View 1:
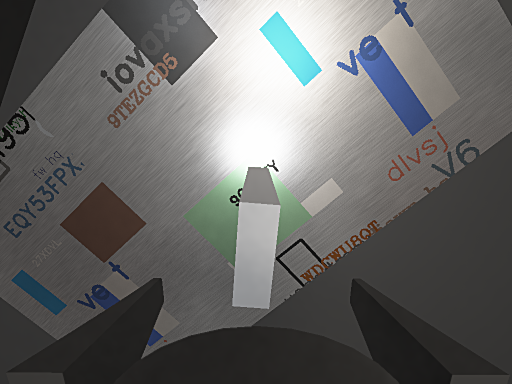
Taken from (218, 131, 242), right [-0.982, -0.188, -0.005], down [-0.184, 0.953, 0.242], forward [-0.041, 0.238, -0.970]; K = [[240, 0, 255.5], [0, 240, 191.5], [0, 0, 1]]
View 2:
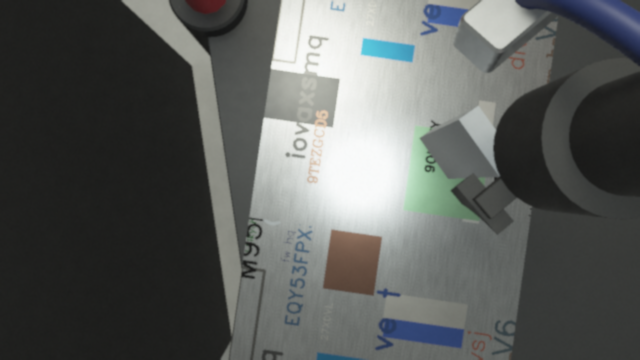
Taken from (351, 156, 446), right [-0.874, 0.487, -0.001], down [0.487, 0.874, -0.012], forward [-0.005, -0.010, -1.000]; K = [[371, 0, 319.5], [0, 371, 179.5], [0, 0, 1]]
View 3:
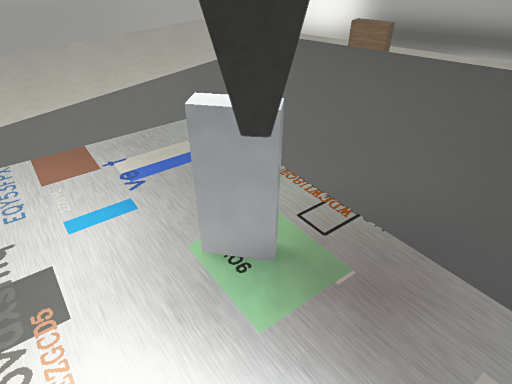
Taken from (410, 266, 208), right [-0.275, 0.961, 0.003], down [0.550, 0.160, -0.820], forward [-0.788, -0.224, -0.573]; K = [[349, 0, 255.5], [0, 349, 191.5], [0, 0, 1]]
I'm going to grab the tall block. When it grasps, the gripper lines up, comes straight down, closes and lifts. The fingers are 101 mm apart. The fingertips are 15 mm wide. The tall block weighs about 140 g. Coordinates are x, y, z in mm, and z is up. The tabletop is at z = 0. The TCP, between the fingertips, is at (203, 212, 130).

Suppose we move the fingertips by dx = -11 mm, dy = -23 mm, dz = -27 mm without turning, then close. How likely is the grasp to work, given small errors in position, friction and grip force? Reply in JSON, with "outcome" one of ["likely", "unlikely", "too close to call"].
{"outcome": "too close to call"}

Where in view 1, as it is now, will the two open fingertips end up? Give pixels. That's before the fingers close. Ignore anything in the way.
(199, 233) and (361, 234)
